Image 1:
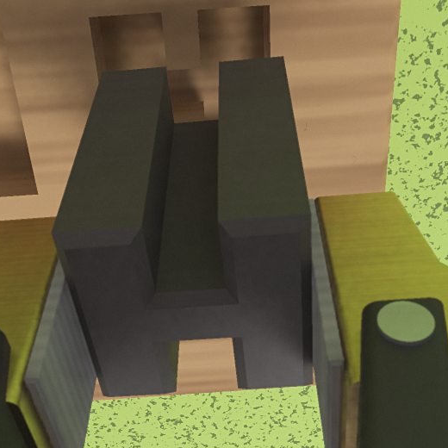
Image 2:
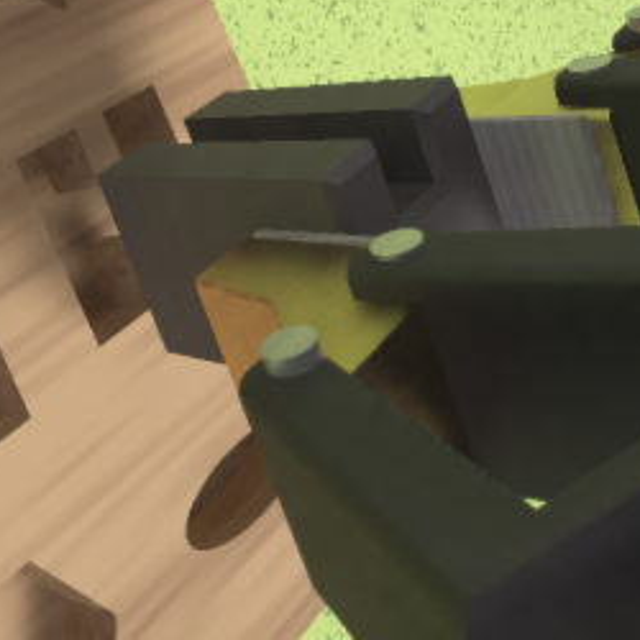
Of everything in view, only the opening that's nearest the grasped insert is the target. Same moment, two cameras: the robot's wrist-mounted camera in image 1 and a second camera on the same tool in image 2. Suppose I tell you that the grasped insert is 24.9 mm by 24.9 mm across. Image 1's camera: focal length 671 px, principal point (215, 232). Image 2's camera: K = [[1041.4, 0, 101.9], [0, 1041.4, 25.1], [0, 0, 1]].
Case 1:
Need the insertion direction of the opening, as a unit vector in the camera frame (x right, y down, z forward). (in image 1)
[-0.04, -0.52, 0.85]
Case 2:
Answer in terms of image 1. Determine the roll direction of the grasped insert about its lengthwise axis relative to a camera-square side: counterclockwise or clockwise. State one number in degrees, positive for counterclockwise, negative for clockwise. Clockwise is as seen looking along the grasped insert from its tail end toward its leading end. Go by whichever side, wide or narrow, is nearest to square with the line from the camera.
+8
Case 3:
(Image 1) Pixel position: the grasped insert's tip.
(202, 138)
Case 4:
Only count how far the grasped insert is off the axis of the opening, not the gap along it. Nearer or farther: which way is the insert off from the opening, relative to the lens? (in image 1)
Farther
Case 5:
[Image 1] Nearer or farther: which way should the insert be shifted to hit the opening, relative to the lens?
Nearer
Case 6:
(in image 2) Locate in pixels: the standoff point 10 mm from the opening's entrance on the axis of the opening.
(174, 200)
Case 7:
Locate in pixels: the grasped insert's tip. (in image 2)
(190, 216)
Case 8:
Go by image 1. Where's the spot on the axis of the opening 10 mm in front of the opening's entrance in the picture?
(186, 121)
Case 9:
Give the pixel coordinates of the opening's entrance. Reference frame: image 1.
(186, 97)
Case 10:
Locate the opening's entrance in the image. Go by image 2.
(127, 208)
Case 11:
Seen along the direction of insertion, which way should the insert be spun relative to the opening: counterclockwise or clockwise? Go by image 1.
It should be spun clockwise.
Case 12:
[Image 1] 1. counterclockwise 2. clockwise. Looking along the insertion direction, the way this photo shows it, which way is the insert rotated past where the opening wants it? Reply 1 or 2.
1
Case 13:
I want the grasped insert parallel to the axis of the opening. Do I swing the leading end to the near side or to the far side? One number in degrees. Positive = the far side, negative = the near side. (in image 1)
+7
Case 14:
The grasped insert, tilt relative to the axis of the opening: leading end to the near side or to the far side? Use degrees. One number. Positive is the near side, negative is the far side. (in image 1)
+7
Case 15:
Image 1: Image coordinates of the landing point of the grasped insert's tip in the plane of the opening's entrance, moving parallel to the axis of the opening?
(201, 115)
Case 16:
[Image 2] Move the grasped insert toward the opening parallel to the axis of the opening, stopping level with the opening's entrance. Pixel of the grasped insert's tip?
(146, 222)
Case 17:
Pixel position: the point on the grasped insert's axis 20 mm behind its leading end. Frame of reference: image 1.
(198, 220)
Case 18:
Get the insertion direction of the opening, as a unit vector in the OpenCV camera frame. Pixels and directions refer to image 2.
[-0.60, 0.23, 0.77]
